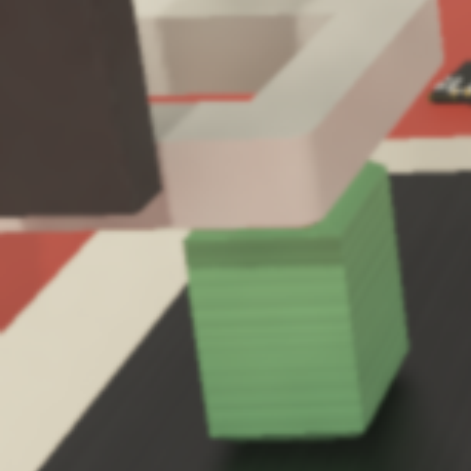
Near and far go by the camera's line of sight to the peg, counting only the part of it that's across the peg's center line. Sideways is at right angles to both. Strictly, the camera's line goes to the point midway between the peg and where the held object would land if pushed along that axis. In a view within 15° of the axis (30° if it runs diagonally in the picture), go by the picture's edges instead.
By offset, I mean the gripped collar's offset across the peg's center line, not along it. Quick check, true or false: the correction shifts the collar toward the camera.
False
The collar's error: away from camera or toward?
Toward the camera.
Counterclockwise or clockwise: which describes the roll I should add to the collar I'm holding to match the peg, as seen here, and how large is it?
Counterclockwise, 1.9°.
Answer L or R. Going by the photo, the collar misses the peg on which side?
L
